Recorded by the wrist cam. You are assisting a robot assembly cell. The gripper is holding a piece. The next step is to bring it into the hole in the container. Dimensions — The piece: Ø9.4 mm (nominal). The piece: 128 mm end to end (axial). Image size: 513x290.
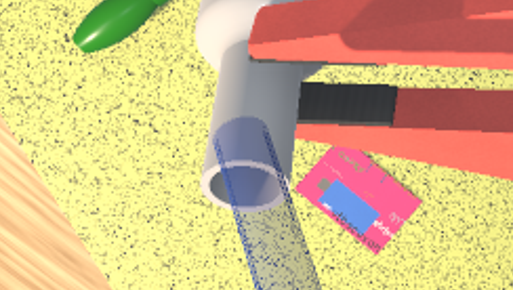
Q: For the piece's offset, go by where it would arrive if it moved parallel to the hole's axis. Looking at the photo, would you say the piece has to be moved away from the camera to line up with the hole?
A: Yes

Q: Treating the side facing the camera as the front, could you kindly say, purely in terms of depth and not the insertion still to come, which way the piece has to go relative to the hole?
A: Toward the back

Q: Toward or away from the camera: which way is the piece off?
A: Toward the camera

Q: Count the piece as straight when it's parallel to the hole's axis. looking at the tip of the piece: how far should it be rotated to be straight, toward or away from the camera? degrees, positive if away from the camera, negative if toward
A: -6°

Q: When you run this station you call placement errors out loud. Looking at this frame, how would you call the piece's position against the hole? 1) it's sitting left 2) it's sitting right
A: 1

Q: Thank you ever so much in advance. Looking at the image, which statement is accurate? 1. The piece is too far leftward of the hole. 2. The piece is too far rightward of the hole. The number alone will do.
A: 1

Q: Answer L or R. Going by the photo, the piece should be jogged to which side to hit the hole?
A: R

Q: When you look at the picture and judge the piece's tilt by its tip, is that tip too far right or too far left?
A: The tip is too far left.
